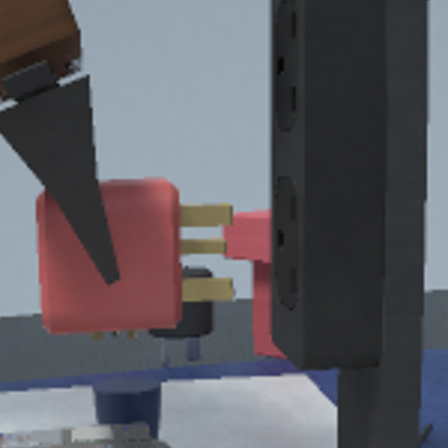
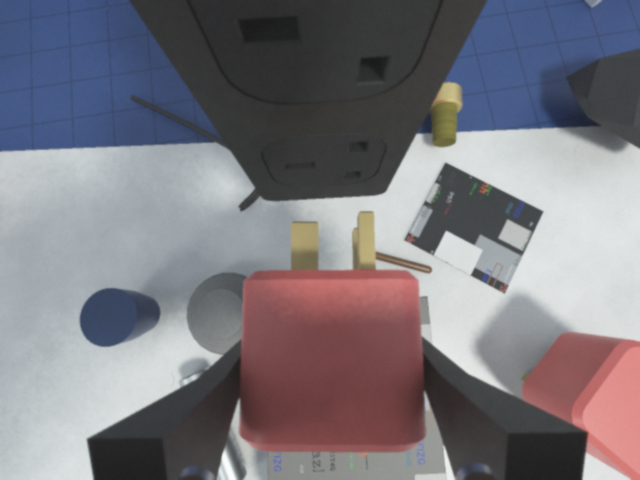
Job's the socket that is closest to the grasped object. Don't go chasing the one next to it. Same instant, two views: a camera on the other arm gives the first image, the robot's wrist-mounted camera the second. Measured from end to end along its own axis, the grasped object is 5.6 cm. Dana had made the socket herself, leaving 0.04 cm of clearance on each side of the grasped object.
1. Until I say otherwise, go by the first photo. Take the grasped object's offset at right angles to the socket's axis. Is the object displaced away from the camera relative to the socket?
No

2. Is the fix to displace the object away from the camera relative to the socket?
Yes

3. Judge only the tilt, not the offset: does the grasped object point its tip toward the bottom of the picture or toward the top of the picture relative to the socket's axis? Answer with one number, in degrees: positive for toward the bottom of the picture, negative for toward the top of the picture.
0

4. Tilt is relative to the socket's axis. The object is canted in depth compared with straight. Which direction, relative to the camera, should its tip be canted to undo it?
Away from the camera

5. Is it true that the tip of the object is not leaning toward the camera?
No
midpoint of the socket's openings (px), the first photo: (286, 242)
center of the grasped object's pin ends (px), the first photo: (229, 248)
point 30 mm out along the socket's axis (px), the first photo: (188, 245)
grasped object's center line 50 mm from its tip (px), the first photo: (63, 255)
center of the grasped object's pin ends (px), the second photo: (329, 222)
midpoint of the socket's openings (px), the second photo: (324, 165)
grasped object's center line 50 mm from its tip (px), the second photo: (331, 398)
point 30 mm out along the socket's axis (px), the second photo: (329, 262)
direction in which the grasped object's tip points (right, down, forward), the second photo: [0.00, -0.99, 0.16]
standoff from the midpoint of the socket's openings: 18 mm
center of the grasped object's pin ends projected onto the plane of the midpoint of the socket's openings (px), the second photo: (326, 166)
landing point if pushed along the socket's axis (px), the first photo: (286, 246)
